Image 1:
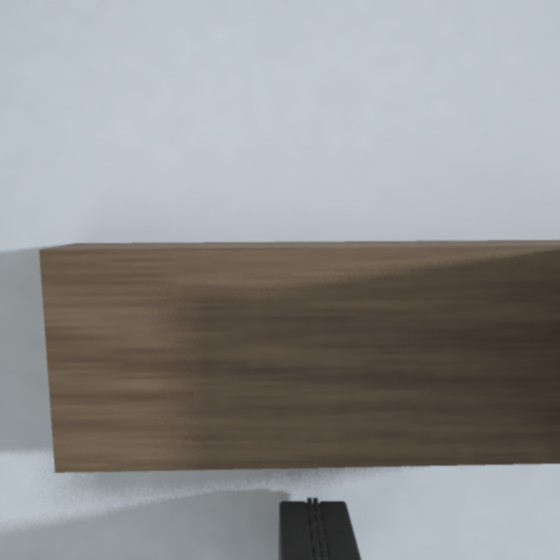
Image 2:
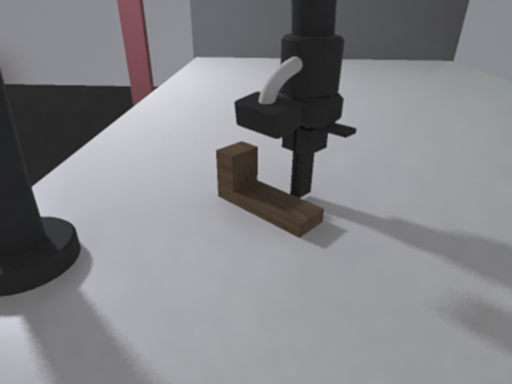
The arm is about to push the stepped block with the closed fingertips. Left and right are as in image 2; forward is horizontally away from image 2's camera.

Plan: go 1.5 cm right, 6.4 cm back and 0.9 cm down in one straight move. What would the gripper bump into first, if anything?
The stepped block
